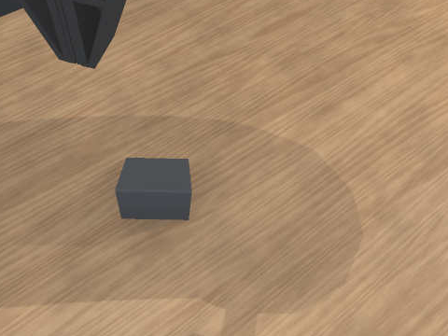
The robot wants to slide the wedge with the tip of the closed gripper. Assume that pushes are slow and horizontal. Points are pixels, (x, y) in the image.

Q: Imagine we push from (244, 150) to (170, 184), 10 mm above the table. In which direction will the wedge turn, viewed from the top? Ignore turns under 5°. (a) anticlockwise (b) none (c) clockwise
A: b
